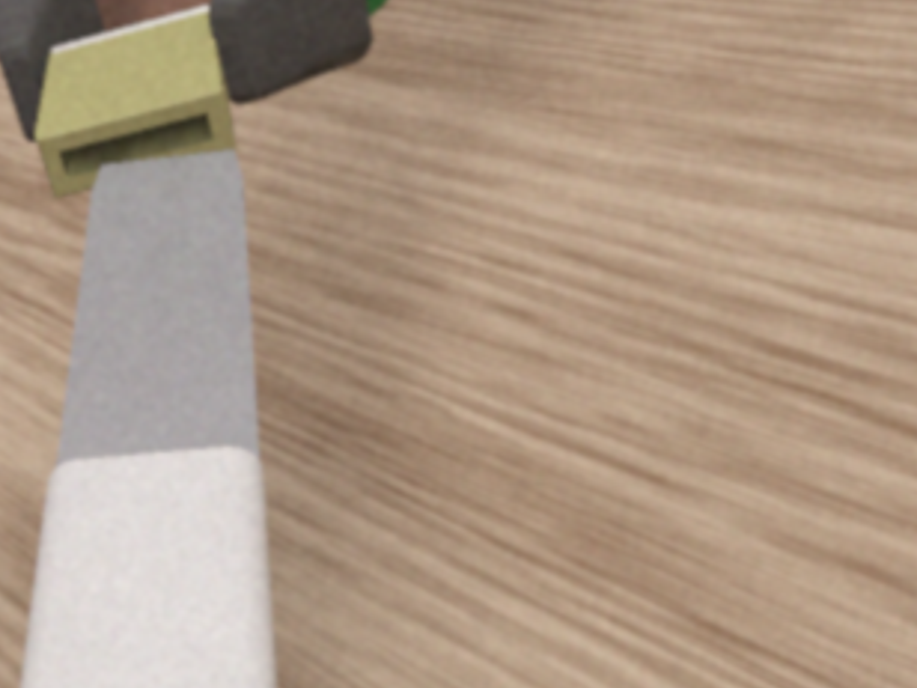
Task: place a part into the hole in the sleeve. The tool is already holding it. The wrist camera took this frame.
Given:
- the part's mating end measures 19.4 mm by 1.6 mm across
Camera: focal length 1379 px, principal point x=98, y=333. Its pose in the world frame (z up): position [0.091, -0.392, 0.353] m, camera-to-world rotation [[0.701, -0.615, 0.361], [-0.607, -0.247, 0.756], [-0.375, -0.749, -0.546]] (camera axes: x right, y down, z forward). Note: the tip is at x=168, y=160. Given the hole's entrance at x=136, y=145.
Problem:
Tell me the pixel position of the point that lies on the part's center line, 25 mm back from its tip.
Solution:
x=164, y=258
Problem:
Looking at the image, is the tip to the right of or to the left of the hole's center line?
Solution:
right
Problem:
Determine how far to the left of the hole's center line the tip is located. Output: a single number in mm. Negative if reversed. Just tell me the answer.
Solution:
-4.4
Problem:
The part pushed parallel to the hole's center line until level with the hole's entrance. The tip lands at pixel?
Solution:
x=166, y=118
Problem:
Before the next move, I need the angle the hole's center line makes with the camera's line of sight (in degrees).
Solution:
21
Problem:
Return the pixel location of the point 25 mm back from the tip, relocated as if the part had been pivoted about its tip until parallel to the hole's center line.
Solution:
x=171, y=241
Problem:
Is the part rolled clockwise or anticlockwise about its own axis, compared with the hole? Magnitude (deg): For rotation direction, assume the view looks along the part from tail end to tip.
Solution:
7° clockwise
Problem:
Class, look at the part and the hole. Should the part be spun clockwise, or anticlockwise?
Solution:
anticlockwise
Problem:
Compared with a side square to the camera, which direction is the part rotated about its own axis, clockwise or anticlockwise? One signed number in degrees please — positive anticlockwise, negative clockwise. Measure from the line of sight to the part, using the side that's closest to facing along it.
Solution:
9
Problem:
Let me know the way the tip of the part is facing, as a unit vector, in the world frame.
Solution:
[0.69, 0.73, -0.05]
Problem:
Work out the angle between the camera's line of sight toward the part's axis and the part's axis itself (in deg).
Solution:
27
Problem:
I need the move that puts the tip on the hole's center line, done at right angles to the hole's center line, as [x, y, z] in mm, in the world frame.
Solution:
[-4.4, 3.3, -2.3]
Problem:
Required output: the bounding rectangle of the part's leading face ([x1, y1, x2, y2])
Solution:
[102, 149, 234, 170]
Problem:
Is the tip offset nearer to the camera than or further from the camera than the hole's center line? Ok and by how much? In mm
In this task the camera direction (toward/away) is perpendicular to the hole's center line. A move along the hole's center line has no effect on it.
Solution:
4.1 mm nearer
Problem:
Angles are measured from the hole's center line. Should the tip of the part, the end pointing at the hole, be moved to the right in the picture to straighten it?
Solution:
No
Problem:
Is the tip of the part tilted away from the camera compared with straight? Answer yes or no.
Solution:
no
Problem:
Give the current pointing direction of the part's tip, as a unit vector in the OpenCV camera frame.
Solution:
[0.06, -0.57, 0.82]
